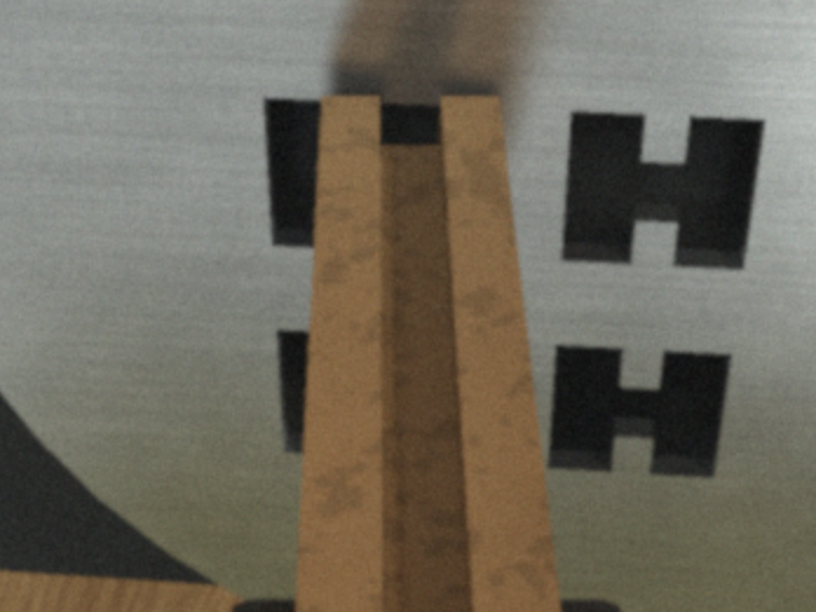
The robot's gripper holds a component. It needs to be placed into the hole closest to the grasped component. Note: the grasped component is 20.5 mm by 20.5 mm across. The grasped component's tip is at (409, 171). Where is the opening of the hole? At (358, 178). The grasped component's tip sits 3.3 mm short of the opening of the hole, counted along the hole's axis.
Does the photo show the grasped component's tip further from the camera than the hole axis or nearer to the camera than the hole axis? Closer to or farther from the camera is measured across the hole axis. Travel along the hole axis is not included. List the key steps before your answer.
Tip at (409, 171), hole at (358, 178)
Gap along the axis ≈ 3.3 mm
Pushed straight in, it lands at (411, 154)
Its miss has a component of 31.3 px nearer to the camera
Scale that way ≈ 6.68 px/mm
Offset = 31.3 / 6.68 = 4.7 mm
Answer: Nearer

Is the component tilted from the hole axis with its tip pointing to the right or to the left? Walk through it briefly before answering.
Tip at (409, 171)
50 mm back along its center line: (418, 445)
If it were straight, that would be at (368, 474)
The difference has a component of 43.9 px to the right
At about 10.45 px/mm, that's 43.9 / 10.45 = 4.2 mm
Its rear end leans asin(4.2 / 50) = 5° that way, so its tip points to the left
Answer: Left

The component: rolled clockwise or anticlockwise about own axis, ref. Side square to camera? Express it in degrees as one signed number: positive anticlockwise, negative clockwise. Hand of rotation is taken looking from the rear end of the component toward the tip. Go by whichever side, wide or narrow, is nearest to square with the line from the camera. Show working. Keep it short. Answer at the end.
Across its tip, its midline runs from (323, 171) to (495, 171)
Square to the camera, that would run from (323, 174) to (495, 168)
So it's rolled about 2° clockwise
Answer: -2

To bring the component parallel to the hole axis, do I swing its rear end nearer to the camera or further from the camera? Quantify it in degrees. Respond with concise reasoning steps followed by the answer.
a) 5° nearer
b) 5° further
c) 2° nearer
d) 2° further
Tip at (409, 171)
50 mm back along its center line: (418, 445)
If it were straight, that would be at (368, 474)
The difference has a component of 34.1 px nearer to the camera
At about 7.42 px/mm, that's 34.1 / 7.42 = 4.6 mm
Its rear end leans asin(4.6 / 50) = 5° that way, so its tip points further from the camera
Answer: b

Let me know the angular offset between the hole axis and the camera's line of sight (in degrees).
37°

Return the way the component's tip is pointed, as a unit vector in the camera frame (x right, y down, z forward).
[0.00, -0.53, 0.85]
